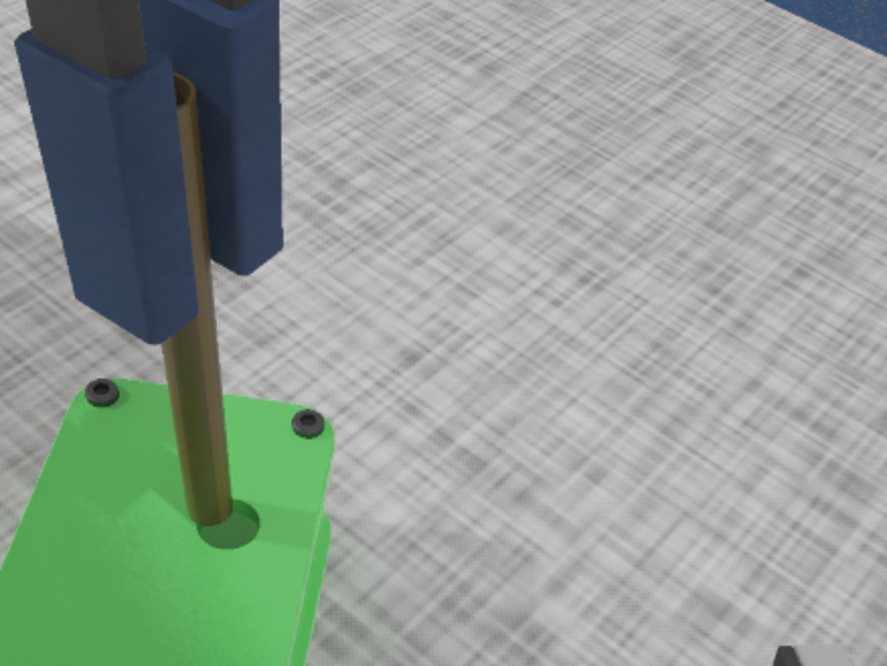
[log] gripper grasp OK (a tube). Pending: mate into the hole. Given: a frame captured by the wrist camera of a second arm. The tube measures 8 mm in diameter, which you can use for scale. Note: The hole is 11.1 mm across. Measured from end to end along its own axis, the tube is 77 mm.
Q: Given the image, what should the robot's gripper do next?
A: Move the tube 3 mm right and 3 mm to the near side. Then guide it straight in.

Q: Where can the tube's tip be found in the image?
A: (210, 507)

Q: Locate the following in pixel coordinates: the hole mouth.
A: (228, 523)

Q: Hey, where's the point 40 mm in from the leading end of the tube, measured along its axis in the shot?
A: (189, 338)

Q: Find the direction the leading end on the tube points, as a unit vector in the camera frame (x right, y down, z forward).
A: [-0.07, 0.55, 0.83]

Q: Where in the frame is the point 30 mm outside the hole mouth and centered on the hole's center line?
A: (216, 406)

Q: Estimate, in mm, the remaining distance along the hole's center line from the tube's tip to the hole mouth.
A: 2 mm

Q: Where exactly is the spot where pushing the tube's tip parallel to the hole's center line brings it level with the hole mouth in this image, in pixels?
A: (210, 512)
